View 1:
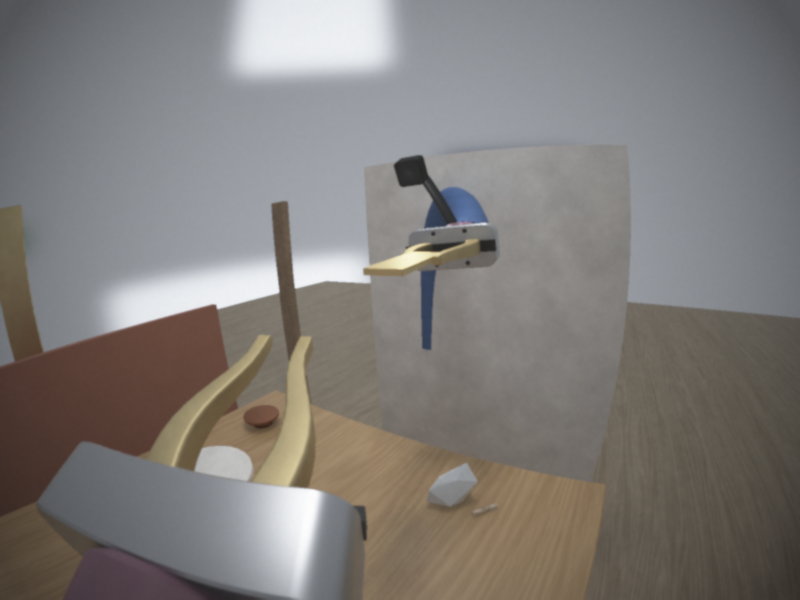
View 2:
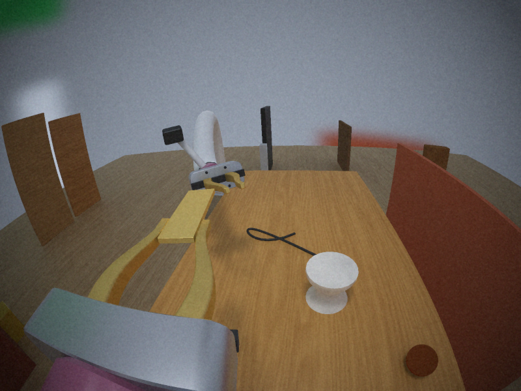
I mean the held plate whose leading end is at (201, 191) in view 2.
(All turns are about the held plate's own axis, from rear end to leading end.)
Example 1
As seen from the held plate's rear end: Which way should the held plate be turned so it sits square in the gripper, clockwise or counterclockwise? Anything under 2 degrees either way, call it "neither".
clockwise

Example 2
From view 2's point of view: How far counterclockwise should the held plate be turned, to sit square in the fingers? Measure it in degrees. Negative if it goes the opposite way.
-5.0

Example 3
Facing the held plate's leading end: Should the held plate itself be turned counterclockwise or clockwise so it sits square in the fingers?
counterclockwise

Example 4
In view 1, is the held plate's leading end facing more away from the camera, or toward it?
toward

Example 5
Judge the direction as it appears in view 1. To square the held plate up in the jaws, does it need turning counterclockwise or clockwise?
counterclockwise
